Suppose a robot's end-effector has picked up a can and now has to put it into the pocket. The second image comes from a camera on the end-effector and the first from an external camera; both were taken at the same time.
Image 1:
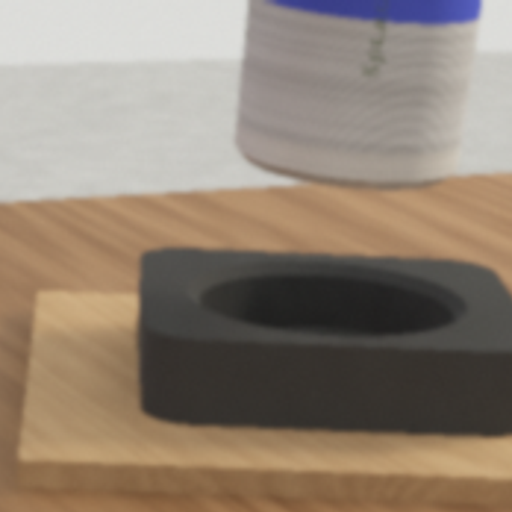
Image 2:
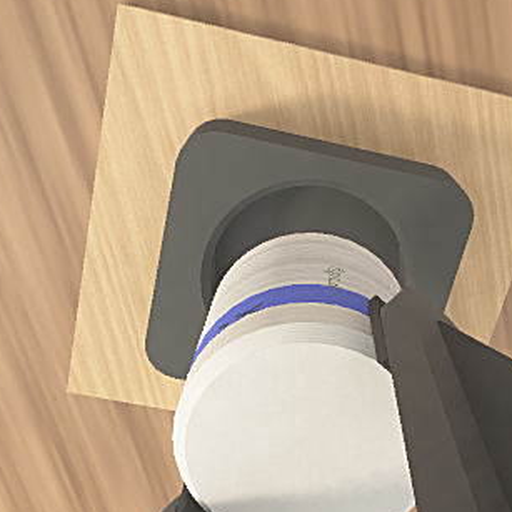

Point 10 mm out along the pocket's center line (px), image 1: (331, 239)

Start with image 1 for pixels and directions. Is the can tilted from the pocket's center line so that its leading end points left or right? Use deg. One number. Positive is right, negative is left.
-2

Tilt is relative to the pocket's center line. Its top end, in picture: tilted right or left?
right
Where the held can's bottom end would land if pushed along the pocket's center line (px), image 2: (307, 274)
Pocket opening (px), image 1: (327, 296)
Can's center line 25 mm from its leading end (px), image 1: (363, 11)

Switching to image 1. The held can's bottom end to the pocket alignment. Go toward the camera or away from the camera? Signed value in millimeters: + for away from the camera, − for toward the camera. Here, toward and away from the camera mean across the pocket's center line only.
1.8
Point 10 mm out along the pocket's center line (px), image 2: (310, 302)
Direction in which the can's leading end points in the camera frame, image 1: [-0.09, 0.88, 0.47]
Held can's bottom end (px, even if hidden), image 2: (309, 321)

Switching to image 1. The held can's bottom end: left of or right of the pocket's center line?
Right

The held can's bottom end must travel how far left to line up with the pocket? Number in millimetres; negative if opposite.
1.1
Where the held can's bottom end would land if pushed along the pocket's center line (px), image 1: (332, 299)
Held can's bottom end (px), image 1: (344, 165)
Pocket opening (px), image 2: (308, 283)

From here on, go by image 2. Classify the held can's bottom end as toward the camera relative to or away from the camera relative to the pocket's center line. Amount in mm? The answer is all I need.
Toward, 2.0 mm

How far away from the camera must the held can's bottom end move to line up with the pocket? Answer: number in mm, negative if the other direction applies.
2.0
